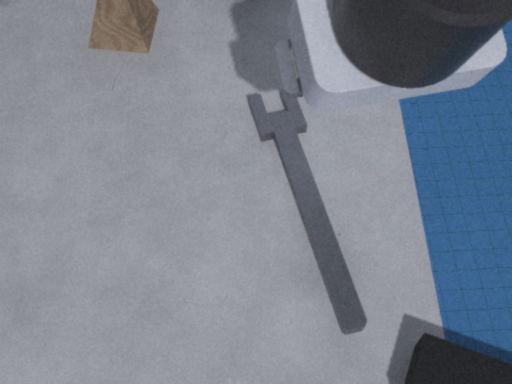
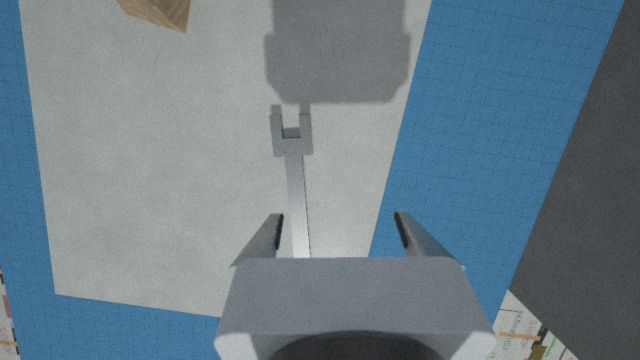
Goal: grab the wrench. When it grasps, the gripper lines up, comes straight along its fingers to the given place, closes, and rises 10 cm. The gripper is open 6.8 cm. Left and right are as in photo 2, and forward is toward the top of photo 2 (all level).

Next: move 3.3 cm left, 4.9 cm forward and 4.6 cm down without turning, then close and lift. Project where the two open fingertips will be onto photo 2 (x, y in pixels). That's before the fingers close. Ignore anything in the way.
[245, 128] and [337, 127]

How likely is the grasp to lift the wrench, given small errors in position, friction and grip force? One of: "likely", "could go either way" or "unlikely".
unlikely

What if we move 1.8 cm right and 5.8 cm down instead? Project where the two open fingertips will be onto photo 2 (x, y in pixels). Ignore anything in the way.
[315, 187] and [397, 186]

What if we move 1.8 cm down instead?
[287, 204] and [387, 203]
